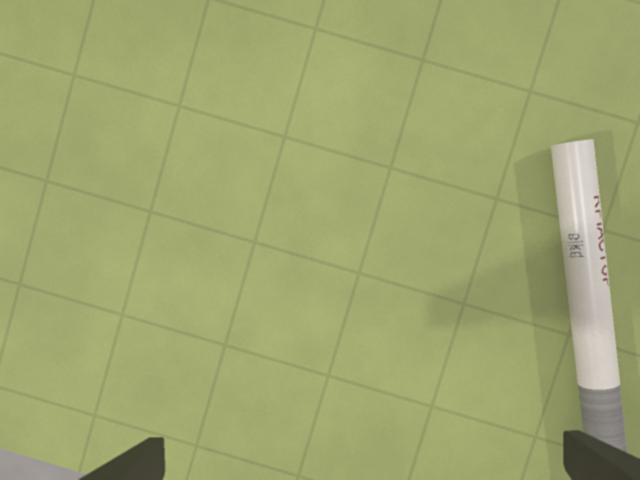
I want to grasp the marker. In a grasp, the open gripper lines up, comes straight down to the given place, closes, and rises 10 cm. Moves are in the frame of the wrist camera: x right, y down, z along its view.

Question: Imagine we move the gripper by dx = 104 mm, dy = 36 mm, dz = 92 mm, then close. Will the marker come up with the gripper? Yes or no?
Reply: Yes

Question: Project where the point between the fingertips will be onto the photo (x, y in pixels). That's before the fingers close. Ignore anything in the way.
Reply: [594, 459]

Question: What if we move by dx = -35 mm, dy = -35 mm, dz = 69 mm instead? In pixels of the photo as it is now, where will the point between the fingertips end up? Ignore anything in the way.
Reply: [257, 296]

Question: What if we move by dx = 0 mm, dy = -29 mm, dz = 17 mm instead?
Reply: [358, 334]

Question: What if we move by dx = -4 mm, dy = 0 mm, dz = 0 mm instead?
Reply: [347, 451]

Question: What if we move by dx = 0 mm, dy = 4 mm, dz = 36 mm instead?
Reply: [354, 424]

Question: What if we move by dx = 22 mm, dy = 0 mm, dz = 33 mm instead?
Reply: [424, 415]
